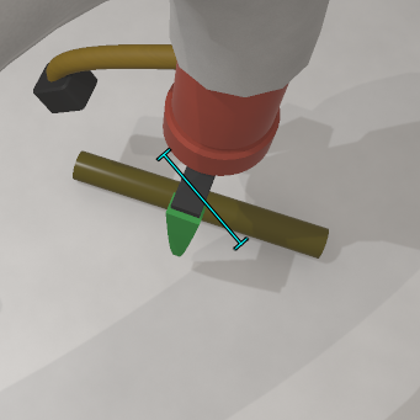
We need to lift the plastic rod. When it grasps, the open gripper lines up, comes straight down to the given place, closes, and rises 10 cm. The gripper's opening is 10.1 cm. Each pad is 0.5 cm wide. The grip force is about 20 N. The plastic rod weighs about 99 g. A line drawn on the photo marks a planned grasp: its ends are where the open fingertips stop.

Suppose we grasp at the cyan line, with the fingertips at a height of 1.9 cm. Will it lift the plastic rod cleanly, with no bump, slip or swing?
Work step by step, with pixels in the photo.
Open fingertips: (163, 154) and (241, 243)
Way in: clear.
The fingers overlap it by 0.7 cm from their tips.
They meet a corner or a slope.
That's too steep for friction to hold.
Answer: No
